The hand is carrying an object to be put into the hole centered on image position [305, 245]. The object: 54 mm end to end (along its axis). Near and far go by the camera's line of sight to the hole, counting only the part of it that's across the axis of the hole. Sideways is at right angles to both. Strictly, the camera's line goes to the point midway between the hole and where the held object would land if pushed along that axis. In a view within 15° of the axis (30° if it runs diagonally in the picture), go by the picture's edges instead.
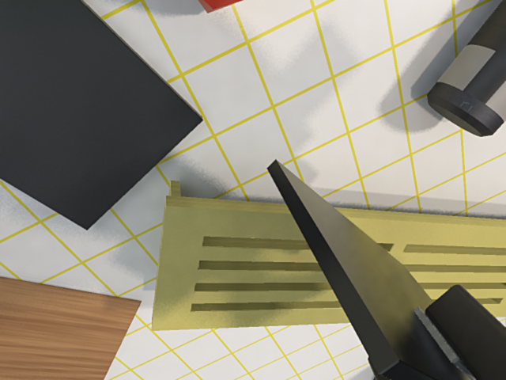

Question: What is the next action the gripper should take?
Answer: Tilt the object's back end 2.1 degrees closer to the camera, pivoting on its leading end. Roll it 31.6 degrees counterclockwise, as seen from its back end. Shift the object 14.1 mm left and 6.0 mm farther from the camera. Then push it straight in.
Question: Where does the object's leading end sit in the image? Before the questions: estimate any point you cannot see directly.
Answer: (346, 224)
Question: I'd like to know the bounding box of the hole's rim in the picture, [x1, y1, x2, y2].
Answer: [202, 236, 394, 252]
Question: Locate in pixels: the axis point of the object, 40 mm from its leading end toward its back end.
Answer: (432, 342)
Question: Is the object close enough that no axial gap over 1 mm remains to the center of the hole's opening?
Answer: no
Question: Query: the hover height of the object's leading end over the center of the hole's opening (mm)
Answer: 7.4 mm
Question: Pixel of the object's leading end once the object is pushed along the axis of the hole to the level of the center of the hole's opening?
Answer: (335, 210)
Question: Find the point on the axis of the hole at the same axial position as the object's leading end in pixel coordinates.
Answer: (314, 260)
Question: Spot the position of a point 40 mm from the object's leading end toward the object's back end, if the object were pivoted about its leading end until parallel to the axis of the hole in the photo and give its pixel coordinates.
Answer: (432, 338)
